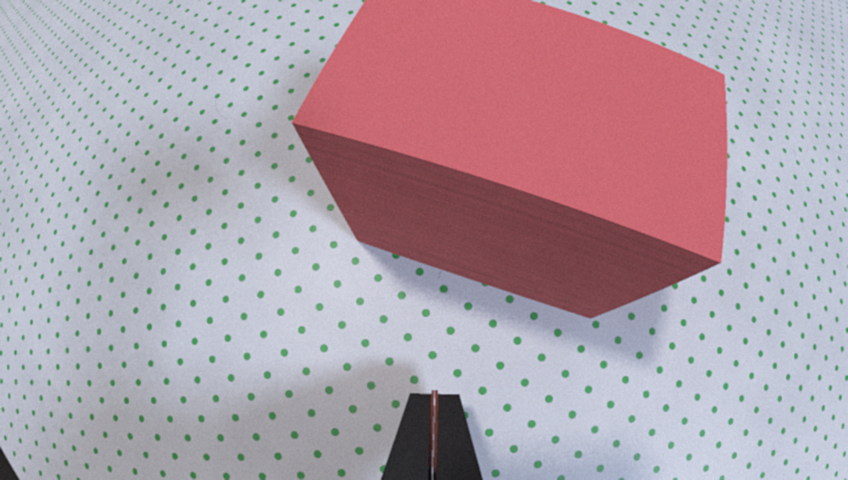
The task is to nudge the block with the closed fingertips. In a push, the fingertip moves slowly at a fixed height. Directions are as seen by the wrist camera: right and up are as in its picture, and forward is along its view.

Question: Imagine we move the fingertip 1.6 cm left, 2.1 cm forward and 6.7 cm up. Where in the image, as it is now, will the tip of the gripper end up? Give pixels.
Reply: (385, 191)

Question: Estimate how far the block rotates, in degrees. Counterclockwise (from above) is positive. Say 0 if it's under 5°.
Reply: -24

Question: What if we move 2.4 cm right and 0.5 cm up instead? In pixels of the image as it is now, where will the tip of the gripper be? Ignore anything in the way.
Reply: (514, 392)
